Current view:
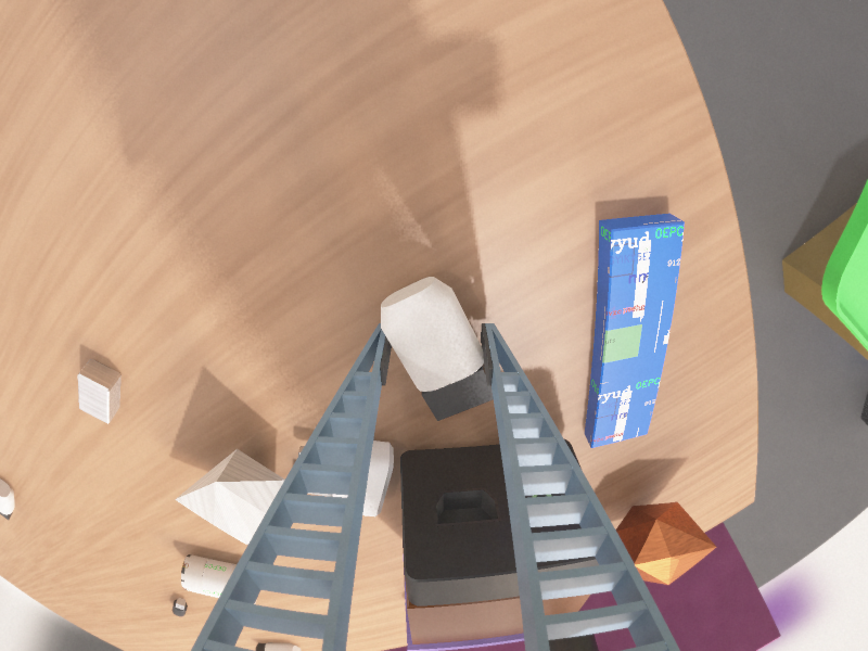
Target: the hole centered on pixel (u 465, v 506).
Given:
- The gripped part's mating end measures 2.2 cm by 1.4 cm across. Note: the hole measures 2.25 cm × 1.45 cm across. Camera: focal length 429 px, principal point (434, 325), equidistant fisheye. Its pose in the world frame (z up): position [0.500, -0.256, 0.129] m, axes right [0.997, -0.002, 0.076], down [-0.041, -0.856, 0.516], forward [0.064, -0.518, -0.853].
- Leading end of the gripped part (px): (466, 398)
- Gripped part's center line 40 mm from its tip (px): (413, 302)
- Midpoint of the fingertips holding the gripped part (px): (436, 331)
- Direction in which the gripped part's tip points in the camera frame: [0.45, 0.82, 0.35]
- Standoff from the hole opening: 39.6 mm
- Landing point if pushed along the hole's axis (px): (462, 470)

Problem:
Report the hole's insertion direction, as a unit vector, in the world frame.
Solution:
[0.00, -1.00, 0.00]

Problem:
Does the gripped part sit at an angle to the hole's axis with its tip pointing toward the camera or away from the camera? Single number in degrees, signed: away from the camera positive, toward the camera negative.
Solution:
-5

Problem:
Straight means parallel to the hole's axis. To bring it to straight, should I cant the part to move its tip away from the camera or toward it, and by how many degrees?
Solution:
Tip away from the camera, 5°

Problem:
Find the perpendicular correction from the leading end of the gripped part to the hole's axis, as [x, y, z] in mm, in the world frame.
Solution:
[-0.7, 0.0, 18.0]

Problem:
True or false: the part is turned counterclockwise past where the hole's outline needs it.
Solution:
False

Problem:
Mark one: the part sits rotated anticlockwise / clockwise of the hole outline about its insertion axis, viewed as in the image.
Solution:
clockwise

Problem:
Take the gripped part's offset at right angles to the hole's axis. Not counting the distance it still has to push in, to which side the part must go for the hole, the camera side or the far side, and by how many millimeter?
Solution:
To the camera side, 17.8 mm.

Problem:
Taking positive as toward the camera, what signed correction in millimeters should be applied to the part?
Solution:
+17.8 mm
